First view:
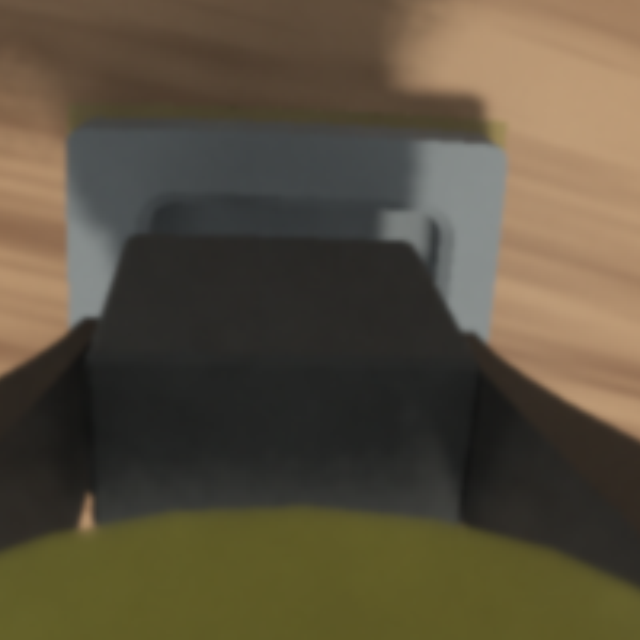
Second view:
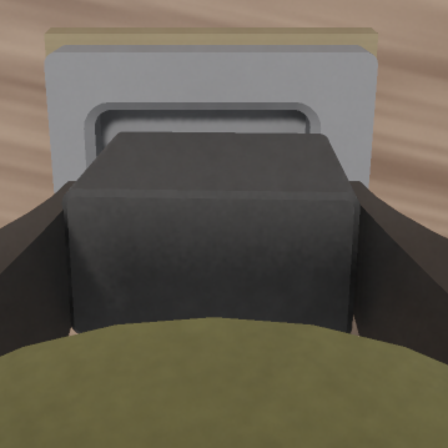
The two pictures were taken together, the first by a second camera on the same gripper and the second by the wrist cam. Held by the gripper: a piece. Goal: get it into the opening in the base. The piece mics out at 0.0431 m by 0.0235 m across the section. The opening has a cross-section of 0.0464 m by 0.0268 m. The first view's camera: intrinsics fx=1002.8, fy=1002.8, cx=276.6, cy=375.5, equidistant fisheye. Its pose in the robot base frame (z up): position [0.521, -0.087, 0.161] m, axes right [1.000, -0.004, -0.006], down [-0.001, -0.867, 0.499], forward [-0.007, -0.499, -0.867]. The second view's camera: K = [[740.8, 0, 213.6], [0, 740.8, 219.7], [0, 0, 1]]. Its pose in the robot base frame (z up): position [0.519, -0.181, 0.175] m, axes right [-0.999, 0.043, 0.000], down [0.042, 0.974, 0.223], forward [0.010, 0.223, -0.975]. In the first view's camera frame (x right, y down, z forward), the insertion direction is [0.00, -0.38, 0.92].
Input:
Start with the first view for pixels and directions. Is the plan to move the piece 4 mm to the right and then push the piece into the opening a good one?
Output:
No. Swing the piece's back end 3° to the left and 2° toward the viewer, pivoting on its leading end. Then make that move, and push it straight in.

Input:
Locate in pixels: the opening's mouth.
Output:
(292, 290)

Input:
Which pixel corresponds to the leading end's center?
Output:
(268, 309)

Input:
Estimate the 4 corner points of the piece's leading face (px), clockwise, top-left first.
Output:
(129, 238), (410, 244), (397, 377), (132, 372)

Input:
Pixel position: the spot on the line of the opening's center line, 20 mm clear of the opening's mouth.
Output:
(294, 334)

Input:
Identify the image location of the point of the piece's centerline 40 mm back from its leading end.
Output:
(280, 437)

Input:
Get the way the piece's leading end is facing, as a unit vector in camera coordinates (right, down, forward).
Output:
[-0.04, -0.42, 0.91]

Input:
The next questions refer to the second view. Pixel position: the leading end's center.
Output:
(220, 188)

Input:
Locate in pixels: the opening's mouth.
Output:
(202, 172)

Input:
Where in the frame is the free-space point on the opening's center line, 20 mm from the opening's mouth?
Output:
(201, 202)

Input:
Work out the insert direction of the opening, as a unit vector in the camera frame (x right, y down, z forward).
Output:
[0.00, -0.35, 0.94]

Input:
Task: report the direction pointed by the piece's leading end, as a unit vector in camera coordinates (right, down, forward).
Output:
[0.05, -0.31, 0.95]

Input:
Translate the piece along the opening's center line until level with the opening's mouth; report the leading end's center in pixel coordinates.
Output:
(220, 173)

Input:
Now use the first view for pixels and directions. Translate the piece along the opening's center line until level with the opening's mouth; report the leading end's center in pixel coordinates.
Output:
(268, 288)
